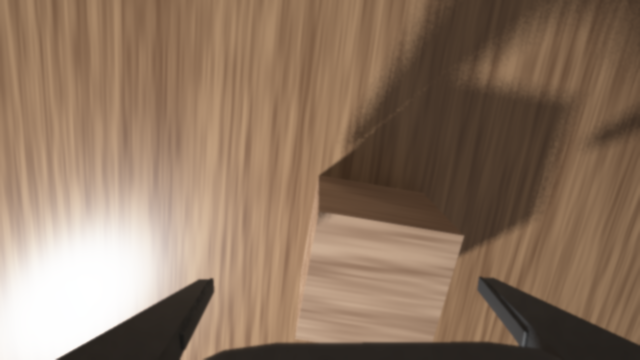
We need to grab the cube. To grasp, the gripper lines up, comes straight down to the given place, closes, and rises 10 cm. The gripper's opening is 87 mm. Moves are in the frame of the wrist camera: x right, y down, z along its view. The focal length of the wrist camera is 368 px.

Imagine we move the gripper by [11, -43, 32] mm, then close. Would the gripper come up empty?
Yes

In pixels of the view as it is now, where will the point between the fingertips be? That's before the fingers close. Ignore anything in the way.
[366, 159]

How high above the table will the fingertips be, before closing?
6 mm

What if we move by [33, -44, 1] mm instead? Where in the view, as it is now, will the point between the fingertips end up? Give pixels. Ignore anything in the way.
[446, 152]

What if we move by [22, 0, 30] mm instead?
[395, 263]
